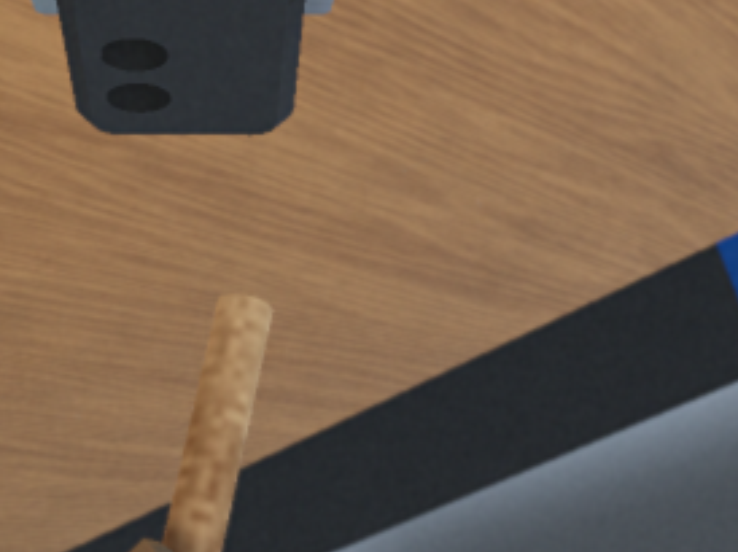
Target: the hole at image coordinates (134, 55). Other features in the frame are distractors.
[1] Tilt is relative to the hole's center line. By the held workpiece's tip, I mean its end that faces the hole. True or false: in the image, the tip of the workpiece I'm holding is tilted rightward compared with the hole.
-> True
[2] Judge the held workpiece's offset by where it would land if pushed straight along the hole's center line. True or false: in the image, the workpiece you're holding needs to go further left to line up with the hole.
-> True
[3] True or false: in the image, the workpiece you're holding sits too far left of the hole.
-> False
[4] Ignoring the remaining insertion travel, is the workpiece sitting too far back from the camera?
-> Yes.
